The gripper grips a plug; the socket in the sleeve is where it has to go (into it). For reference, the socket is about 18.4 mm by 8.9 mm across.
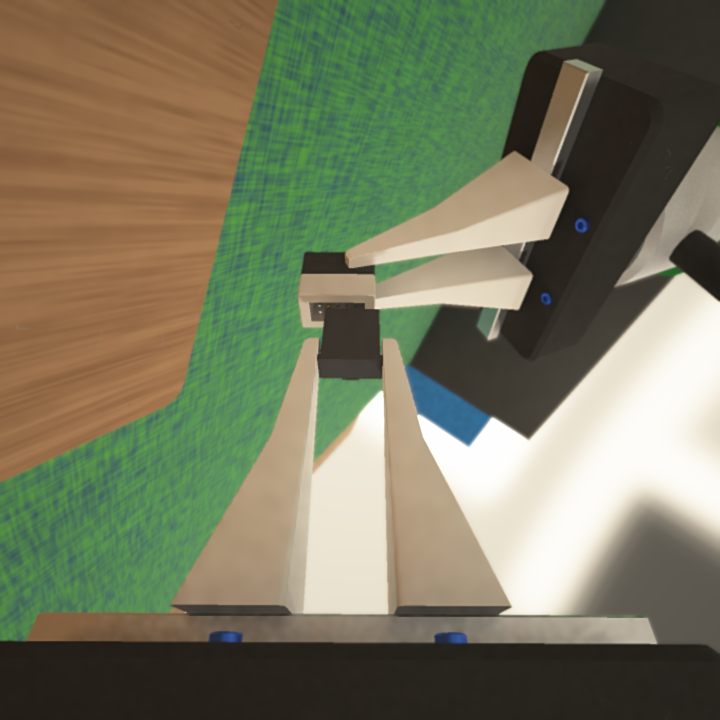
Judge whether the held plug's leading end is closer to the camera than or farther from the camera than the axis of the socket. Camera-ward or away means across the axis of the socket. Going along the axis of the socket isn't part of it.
Farther

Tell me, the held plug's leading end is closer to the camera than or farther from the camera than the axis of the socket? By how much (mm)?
Farther, 1.7 mm

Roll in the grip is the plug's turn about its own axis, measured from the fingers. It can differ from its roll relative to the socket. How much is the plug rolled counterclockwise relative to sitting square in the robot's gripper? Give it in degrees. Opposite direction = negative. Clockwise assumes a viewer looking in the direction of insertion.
0

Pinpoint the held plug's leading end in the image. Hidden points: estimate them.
(352,317)

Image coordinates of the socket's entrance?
(337,312)

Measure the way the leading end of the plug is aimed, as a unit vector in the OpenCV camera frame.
[0.01, -0.74, 0.67]

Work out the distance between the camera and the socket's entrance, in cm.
13.7 cm

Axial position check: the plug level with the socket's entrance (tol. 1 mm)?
Yes

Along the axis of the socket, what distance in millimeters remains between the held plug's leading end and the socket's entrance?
0.4 mm

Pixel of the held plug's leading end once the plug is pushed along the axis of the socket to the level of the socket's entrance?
(352,316)

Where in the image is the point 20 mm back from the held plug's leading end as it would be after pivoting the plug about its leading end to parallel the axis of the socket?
(351,363)

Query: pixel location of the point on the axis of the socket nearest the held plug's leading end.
(337,313)
